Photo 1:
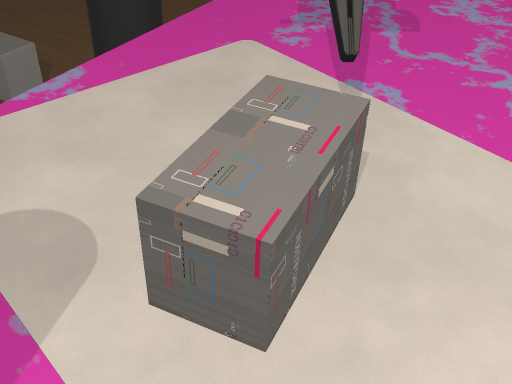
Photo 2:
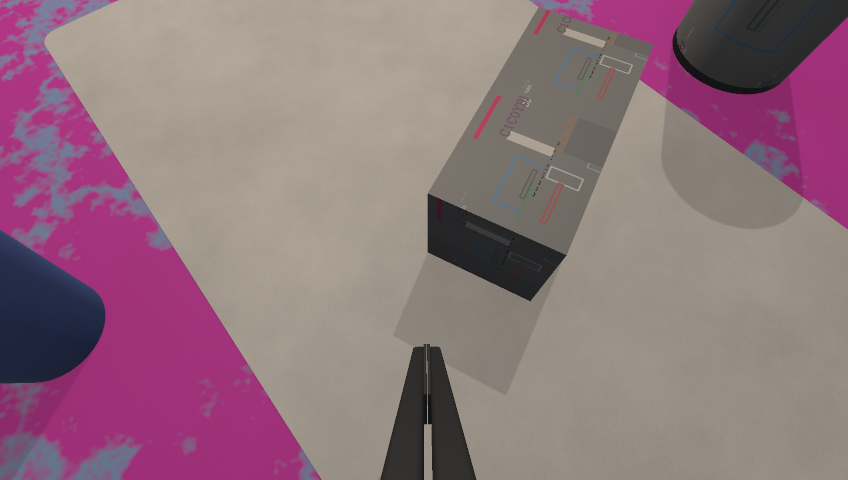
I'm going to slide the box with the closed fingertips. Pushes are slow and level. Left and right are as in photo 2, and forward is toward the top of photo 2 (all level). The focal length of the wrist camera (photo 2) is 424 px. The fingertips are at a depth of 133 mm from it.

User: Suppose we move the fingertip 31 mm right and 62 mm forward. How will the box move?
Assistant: It slides along with almost no turn.

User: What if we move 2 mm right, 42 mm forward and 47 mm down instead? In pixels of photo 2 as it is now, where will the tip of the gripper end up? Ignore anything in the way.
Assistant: [430, 279]

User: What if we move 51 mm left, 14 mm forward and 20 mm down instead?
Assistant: [289, 329]

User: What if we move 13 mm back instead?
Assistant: [427, 400]

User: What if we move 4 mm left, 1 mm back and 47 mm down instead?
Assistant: [417, 379]

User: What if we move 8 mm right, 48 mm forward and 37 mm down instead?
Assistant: [444, 260]
